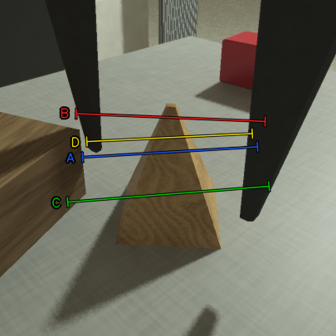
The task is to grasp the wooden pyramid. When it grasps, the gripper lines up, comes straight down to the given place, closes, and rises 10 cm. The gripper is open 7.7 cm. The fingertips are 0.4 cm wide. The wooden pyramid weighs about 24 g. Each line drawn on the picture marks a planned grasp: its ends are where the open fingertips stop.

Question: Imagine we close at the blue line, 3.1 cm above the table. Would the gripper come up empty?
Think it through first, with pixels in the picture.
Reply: Open fingertips: [82, 157] and [257, 146]
Way in: clear.
The fingers overlap it by 2.4 cm from their tips.
Width at the pads: 2.1 cm
Once gripped, the pads press on it about 25° from head-on.
Weight: about 24 g
Center of mass: [169, 186], 0.3 cm horizontally from the middle of where it's gripped
The pads can hold that.
Answer: No
